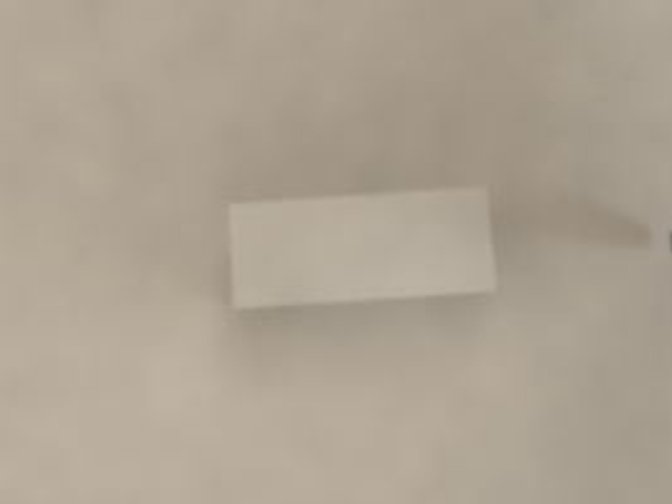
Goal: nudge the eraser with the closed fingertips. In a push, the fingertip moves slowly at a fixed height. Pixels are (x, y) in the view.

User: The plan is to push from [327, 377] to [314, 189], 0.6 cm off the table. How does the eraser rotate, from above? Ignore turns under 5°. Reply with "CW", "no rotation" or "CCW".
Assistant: CW
